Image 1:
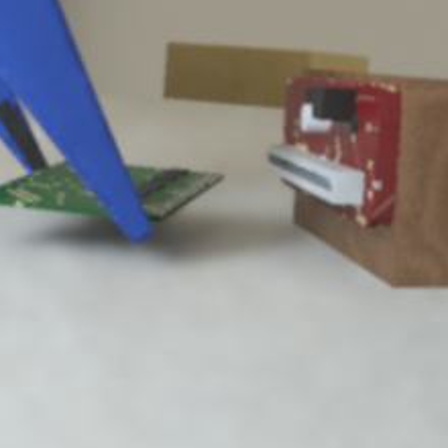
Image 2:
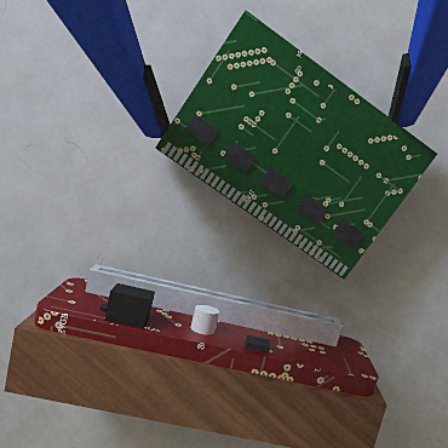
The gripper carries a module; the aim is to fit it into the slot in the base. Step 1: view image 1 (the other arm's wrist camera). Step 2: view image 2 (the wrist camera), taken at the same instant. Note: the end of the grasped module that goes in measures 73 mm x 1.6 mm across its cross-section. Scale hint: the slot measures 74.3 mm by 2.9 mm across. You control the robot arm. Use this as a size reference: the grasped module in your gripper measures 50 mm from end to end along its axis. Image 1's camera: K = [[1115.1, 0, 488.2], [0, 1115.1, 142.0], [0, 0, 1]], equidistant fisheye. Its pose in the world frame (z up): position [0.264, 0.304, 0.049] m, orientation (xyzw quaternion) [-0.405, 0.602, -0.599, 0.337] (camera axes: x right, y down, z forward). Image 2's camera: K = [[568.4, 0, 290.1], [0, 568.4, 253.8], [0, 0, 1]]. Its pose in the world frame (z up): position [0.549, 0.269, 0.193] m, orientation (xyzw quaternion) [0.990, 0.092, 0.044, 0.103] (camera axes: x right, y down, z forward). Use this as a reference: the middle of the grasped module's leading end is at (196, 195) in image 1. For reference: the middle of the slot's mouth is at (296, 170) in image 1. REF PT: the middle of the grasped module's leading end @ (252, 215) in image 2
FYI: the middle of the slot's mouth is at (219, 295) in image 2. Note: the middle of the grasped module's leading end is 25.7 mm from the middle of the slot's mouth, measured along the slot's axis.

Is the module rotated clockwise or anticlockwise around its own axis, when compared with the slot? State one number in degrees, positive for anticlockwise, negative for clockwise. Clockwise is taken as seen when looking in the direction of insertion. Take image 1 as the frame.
-2.9
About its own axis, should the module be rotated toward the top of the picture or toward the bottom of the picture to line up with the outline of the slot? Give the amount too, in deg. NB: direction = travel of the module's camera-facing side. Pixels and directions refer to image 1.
2.9 degrees up
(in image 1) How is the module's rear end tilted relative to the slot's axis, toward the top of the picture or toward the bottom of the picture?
Up
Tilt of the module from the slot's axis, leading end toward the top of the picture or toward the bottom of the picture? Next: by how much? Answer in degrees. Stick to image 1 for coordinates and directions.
2.7 degrees down
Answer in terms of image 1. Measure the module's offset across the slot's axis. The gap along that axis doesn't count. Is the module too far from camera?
Yes
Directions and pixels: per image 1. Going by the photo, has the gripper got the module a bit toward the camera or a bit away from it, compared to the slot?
A bit away from the camera, 5.1 mm.
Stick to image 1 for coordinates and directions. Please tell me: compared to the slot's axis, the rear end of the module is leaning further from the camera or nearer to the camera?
Further
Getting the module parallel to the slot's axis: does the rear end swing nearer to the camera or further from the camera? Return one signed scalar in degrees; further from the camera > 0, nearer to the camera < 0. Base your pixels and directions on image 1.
-20.8
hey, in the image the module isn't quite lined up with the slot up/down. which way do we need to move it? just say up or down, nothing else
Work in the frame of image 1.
up
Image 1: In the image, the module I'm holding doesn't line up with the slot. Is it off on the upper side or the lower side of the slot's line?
lower
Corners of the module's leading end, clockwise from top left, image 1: (163, 215), (223, 174), (223, 180), (163, 221)
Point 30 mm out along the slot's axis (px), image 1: (184, 164)
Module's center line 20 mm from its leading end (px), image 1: (125, 188)
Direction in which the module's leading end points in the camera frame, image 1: [1.00, 0.09, 0.04]
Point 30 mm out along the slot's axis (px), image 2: (241, 202)
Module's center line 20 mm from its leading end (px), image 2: (288, 163)
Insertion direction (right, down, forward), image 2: [-0.25, 0.95, 0.19]
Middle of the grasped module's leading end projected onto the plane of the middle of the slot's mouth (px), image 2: (233, 291)
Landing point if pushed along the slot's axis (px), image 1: (290, 199)
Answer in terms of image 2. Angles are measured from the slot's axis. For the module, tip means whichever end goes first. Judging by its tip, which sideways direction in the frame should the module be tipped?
Right
